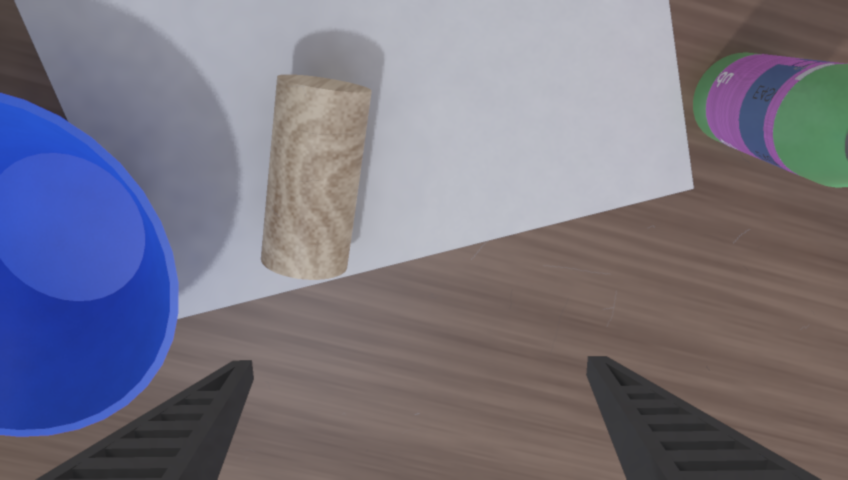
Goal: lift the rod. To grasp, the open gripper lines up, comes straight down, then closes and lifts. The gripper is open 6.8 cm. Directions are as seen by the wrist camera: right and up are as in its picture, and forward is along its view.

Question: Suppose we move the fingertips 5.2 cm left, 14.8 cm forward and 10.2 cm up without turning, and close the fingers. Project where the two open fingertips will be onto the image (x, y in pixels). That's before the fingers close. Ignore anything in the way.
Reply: [222, 65] and [380, 63]

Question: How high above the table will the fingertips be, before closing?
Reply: 2.4 cm

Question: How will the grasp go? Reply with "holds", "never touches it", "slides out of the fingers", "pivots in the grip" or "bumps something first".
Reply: never touches it
